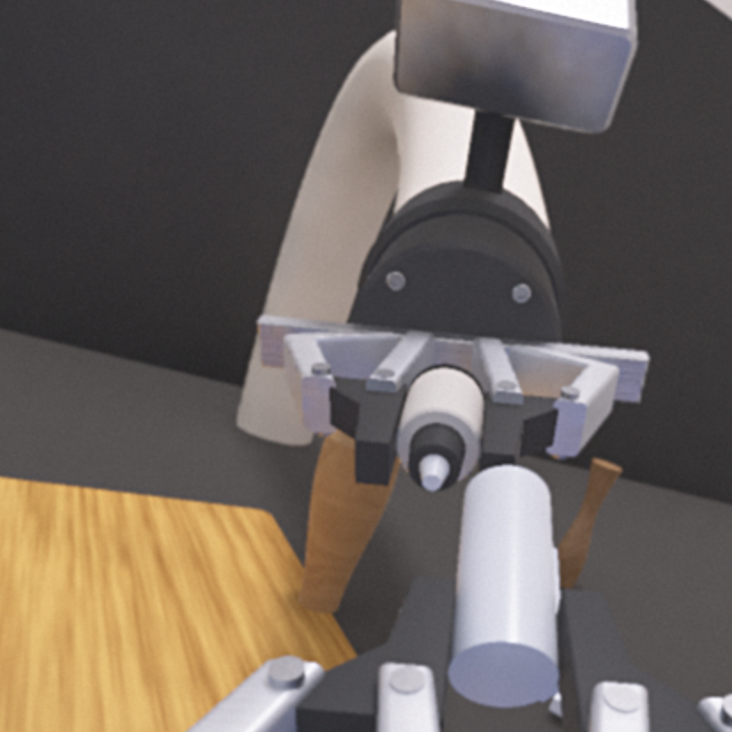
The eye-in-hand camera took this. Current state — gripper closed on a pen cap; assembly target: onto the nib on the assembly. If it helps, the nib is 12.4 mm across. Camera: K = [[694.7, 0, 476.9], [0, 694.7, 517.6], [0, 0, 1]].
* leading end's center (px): [507, 499]
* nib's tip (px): [431, 482]
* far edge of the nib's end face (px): [431, 490]
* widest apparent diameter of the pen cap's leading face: 85 px
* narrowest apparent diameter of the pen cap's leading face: 65 px
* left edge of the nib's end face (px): [422, 481]
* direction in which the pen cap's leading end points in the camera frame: [0.05, -0.66, 0.75]
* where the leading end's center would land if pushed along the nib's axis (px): [507, 490]
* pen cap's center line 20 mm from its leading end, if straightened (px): [507, 559]
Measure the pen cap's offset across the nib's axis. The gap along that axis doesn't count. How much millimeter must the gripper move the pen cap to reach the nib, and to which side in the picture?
15.1 mm to the left
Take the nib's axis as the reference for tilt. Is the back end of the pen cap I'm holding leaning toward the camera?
No.
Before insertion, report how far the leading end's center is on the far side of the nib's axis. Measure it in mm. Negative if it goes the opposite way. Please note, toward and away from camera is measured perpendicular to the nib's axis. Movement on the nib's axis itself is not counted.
0.4
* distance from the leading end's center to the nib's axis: 15.2 mm
